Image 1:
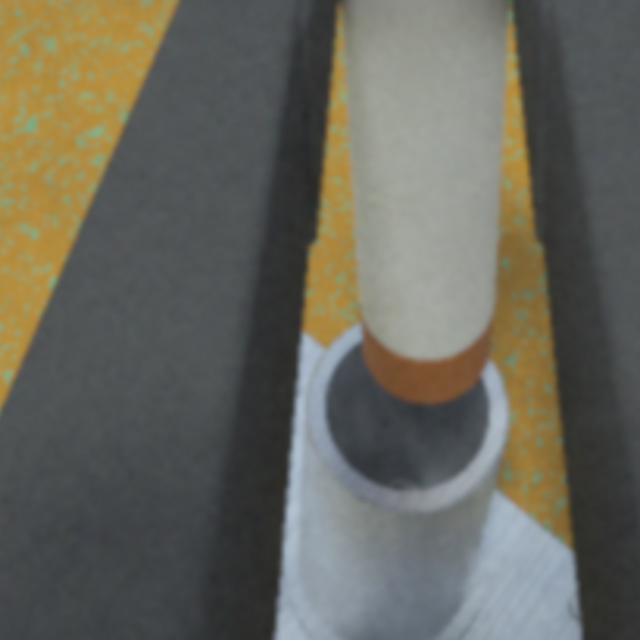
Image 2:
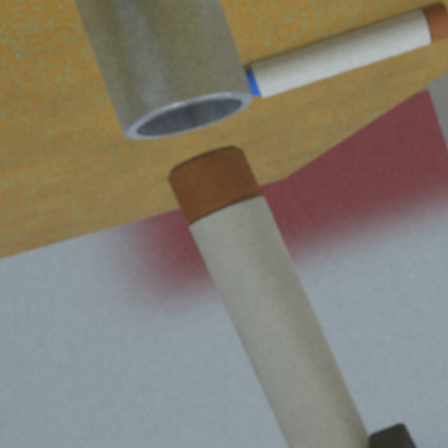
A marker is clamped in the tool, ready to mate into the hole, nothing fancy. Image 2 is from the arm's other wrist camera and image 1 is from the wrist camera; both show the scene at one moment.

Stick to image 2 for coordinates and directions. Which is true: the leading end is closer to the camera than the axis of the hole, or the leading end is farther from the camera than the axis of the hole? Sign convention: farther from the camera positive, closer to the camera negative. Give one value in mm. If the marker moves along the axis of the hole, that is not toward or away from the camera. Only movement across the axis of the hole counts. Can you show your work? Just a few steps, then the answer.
Image 2: leading end at (203, 159), hole at (190, 117)
Image 1: leading end at (426, 343), hole at (407, 405)
Let g be the gap along the axis, d the offset away from image 2's camera, and s the offset to the right in image 2
s ≈ -0.3 mm
In image 2 it looks 8.1 mm out along the axis: 0.98 g + 0.21 d = 8.1
In image 1 it looks 7.0 mm out along the axis: 0.44 g + 0.88 d + 0.18 s = 7.0
Solving: g = 7.3 mm, d = 4.3 mm
Answer: 4.3
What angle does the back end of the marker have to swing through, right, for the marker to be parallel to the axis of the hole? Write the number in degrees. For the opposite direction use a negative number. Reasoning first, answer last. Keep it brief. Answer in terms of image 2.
Leading end at (203, 159)
50 mm back along its center line: (307, 392)
If it were straight, that would be at (288, 399)
The difference has a component of 19.7 px right
At about 5.09 px/mm, that's 19.7 / 5.09 = 3.9 mm
Its back end leans asin(3.9 / 50) = 4° that way, so its leading end points left
Answer: -4
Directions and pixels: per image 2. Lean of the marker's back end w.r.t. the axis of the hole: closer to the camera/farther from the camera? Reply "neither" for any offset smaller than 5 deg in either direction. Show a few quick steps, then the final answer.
If it were straight, the marker would be seen about 81° from end-on
It's seen about 80° from end-on
Its back end leans 81 - 80 = 1° closer to the camera, so its leading end points farther from the camera
Answer: neither
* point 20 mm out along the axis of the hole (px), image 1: (420, 320)
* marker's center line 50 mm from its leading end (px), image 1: (425, 84)
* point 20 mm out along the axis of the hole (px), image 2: (226, 219)
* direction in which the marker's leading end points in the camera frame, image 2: [-0.39, -0.92, -0.08]
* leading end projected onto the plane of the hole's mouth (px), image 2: (190, 123)
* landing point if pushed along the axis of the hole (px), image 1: (422, 374)
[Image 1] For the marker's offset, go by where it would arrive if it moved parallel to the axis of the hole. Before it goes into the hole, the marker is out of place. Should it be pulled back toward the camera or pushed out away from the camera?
Pulled back
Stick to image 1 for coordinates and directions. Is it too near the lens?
No
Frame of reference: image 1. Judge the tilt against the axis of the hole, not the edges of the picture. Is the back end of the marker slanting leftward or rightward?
It slants leftward.
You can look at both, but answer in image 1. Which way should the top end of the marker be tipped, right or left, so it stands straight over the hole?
It should be tipped right.
